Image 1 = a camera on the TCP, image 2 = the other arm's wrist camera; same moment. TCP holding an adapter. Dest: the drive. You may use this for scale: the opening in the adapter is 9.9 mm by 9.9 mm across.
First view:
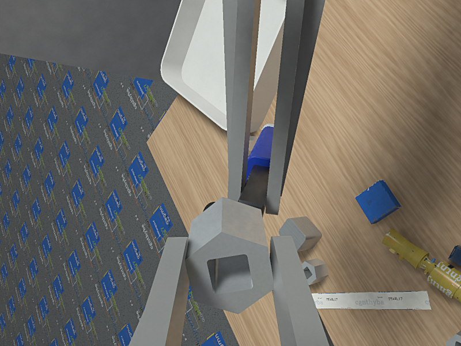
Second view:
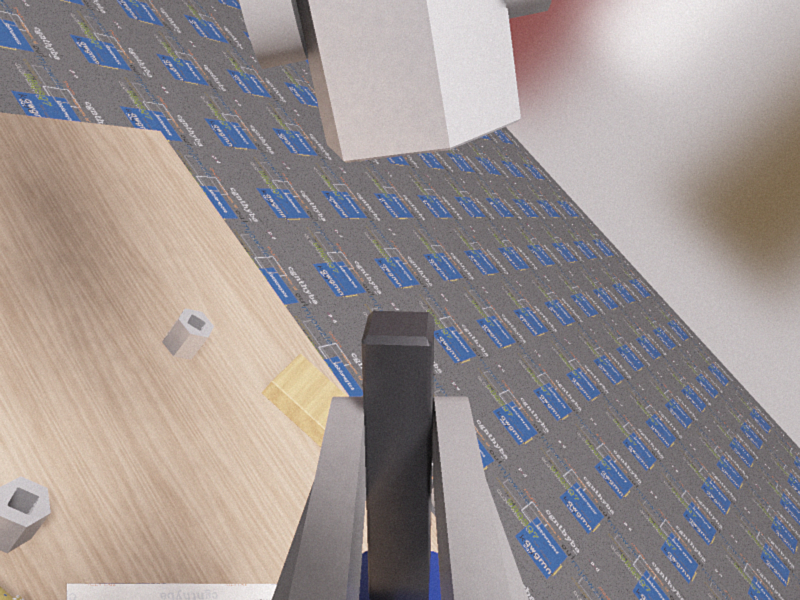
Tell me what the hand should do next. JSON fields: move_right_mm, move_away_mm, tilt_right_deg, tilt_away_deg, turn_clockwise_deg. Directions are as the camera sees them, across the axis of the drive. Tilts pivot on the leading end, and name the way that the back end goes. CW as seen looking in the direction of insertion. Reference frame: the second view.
{"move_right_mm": -2.6, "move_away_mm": 5.3, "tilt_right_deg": 10, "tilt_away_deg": -1, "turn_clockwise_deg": 18}

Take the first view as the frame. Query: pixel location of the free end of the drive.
(248, 215)

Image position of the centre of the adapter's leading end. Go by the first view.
(229, 232)

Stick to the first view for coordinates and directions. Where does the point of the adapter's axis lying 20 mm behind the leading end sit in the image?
(230, 269)

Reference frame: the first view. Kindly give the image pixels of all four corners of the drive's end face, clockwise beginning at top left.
(239, 202), (261, 207), (258, 227), (236, 223)

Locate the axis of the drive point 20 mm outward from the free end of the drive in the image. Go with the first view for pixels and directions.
(240, 240)

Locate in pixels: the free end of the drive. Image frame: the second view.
(399, 323)

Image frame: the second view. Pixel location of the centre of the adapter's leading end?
(420, 134)

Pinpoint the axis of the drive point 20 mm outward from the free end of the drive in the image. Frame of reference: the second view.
(398, 180)

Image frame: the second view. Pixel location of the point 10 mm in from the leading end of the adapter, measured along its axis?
(404, 45)

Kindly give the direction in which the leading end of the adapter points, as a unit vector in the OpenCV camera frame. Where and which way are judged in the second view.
[0.18, 0.90, 0.39]

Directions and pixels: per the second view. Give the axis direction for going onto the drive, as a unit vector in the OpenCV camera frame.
[0.01, 0.91, 0.41]

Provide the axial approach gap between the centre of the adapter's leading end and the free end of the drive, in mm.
26.8 mm

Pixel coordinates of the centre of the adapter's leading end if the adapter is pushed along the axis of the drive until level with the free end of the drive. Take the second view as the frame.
(418, 341)

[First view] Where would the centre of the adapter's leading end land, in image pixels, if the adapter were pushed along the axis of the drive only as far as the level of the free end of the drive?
(242, 200)

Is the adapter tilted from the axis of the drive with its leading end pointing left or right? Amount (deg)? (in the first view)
Left, 10.2°

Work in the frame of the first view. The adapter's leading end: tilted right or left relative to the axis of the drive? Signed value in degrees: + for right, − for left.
-10.2

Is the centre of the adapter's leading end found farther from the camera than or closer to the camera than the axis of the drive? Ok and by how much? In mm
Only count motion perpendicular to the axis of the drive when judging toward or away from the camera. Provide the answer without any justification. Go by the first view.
Closer, 4.6 mm

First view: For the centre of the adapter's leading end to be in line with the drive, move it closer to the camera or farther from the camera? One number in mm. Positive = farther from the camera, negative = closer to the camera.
4.6
